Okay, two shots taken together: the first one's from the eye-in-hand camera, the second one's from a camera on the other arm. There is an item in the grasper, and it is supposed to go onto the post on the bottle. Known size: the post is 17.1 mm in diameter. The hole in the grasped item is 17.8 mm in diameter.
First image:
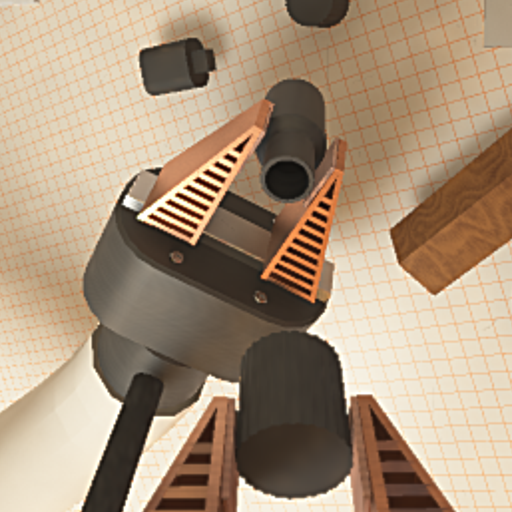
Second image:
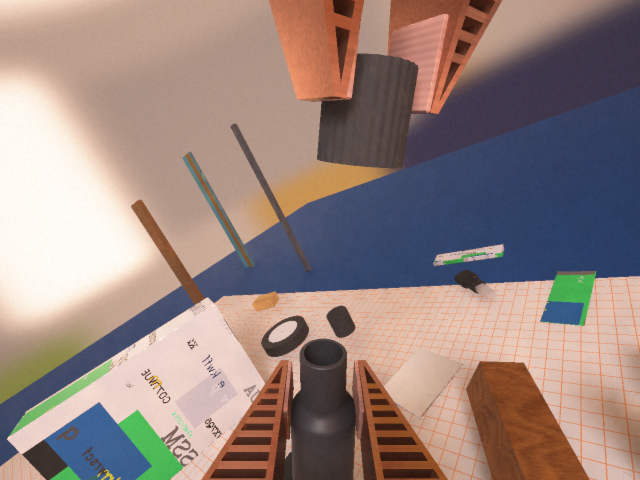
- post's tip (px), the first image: x=287, y=180
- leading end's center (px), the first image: x=290, y=367
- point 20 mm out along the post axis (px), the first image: x=283, y=212
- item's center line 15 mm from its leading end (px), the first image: x=292, y=426
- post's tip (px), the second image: x=323, y=352
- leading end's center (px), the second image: x=359, y=163
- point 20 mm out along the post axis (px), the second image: x=323, y=302
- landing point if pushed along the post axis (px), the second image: x=351, y=369
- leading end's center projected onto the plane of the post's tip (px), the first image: x=299, y=213

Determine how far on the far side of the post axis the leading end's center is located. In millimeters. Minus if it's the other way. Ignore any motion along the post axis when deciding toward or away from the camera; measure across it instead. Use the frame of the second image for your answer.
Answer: -8.1

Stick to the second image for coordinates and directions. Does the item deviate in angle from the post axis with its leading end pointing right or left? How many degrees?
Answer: left, 4.9°

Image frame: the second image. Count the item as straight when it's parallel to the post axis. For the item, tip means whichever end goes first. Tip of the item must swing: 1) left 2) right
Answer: 2

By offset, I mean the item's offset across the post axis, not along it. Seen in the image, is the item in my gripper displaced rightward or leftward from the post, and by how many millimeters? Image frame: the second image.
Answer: Rightward, 9.8 mm
